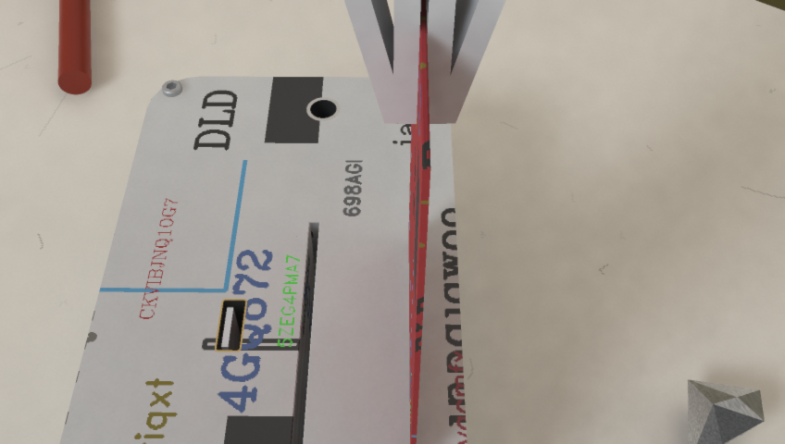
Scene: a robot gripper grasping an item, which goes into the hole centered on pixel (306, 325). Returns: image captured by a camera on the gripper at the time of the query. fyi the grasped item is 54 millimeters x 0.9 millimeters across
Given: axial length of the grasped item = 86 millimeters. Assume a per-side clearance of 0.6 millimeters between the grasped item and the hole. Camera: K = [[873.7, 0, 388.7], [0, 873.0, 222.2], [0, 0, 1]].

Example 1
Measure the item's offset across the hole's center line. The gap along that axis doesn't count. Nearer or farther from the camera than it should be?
nearer

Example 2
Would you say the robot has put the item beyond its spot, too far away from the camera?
No

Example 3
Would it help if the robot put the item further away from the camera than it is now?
Yes

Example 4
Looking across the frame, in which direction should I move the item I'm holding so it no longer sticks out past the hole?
To the left.

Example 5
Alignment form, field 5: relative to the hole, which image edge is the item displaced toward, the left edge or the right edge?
Right edge

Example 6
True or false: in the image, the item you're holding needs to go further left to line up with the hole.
True

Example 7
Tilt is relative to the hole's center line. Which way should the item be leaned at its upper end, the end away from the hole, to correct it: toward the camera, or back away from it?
Back away from it

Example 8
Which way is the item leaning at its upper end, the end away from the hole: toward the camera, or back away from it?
Toward the camera

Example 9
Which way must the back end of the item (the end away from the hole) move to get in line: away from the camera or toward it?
Away from the camera
